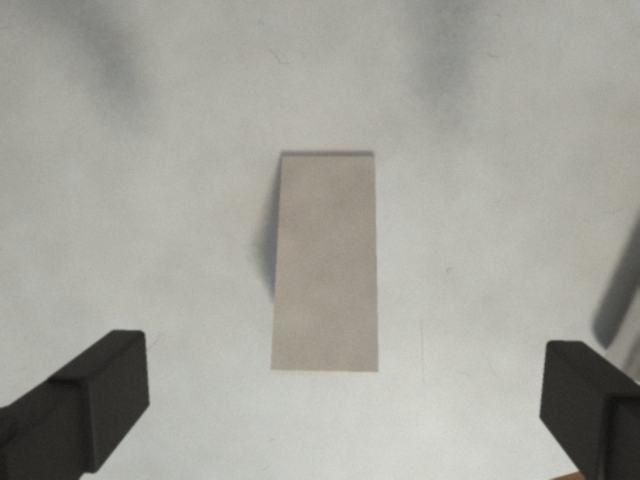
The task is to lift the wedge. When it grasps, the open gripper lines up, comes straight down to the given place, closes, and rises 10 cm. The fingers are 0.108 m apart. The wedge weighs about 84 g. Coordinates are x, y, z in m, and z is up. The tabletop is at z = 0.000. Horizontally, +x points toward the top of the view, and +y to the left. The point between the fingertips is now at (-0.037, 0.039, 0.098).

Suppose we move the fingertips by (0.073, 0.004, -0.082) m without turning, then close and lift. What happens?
The fingers miss it, and close on air.

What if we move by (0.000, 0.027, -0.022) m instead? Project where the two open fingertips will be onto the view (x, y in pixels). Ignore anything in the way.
(95, 337) and (425, 345)

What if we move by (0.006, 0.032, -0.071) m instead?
(143, 281) and (394, 286)
